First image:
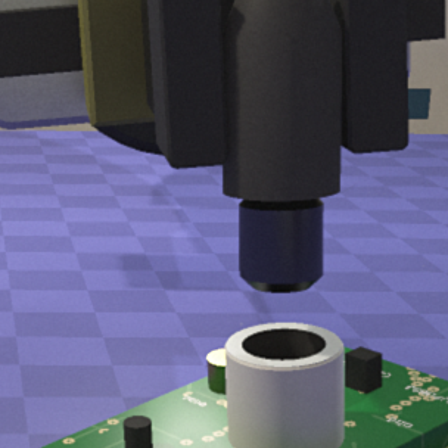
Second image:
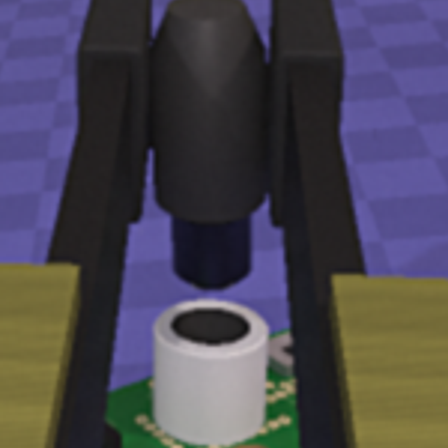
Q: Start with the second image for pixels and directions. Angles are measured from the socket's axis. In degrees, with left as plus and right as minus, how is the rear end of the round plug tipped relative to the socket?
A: +2°
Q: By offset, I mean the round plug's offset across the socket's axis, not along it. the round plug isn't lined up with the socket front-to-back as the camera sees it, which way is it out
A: forward, toward the camera
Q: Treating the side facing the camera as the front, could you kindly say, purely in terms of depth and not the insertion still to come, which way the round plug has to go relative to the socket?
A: Toward the back
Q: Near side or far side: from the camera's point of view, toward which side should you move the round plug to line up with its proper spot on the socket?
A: Far side
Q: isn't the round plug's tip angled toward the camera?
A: no
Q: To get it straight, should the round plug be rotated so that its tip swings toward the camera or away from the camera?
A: Toward the camera
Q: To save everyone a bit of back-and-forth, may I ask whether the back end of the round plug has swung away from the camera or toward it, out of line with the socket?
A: Toward
